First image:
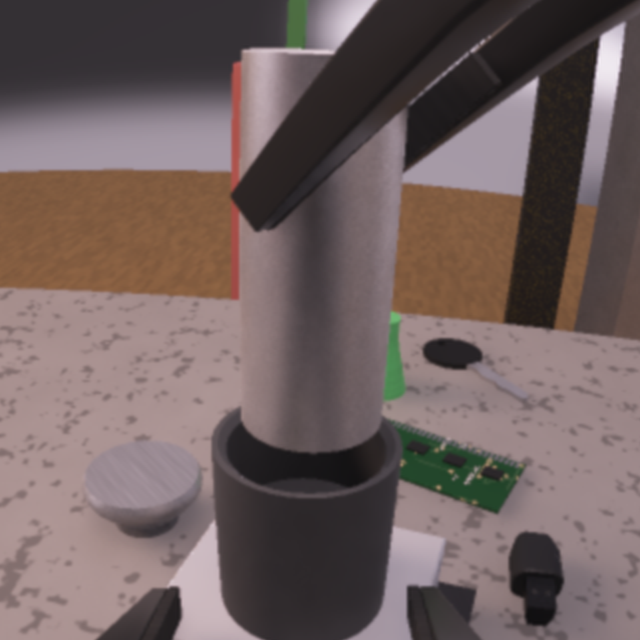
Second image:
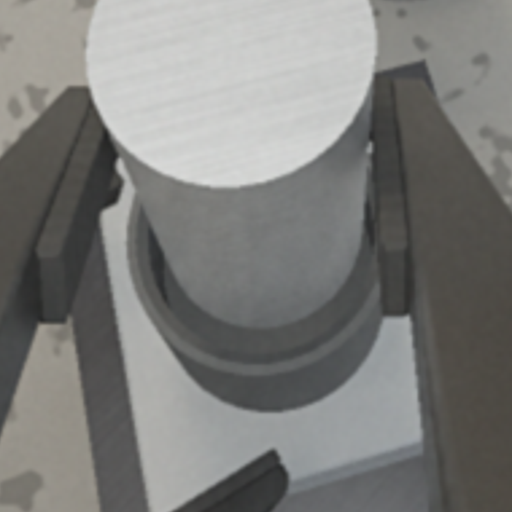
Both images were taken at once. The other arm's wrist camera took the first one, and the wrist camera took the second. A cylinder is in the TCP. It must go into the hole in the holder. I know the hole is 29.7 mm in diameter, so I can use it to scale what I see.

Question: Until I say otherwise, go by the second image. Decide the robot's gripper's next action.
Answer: It's lined up and straight, so push it straight in.
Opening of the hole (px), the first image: [306, 439]
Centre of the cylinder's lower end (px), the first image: [311, 413]
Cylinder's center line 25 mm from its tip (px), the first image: [316, 280]
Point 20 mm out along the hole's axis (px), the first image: [310, 339]
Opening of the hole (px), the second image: [260, 230]
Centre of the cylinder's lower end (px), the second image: [263, 223]
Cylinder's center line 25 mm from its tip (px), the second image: [253, 165]
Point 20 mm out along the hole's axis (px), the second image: [252, 188]
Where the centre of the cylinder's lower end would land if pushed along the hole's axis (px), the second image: [265, 233]
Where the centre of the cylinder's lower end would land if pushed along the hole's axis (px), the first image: [310, 438]
